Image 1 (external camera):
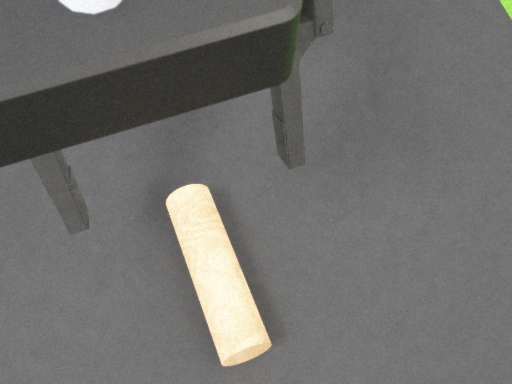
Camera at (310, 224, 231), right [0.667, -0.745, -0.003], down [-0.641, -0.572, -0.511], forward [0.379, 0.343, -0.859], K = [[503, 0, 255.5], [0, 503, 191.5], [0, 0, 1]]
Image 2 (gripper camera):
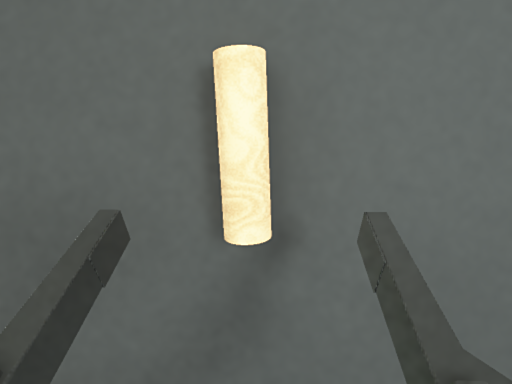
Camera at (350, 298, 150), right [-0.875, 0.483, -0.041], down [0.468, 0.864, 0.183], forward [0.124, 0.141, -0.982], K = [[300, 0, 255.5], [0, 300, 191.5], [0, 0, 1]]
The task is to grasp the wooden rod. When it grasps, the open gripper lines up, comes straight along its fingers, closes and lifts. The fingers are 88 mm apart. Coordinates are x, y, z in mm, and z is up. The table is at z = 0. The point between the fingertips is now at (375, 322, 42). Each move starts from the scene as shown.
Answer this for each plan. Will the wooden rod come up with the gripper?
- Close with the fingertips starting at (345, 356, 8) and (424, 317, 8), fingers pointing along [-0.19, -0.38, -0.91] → Yes.
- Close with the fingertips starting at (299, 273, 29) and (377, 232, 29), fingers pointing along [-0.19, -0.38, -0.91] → No.
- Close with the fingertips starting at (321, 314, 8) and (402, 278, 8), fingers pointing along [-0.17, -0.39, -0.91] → Yes.
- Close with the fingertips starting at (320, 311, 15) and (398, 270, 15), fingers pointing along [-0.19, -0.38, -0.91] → Yes.
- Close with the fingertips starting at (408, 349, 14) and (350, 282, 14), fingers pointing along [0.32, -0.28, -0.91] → No.
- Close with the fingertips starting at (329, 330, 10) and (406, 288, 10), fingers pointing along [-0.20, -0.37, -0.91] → Yes.
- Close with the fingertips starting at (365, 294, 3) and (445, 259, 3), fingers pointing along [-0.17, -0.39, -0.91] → No.
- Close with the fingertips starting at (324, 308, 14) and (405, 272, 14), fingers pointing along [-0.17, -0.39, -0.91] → Yes.
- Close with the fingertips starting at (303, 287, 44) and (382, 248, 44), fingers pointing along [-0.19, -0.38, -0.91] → No.
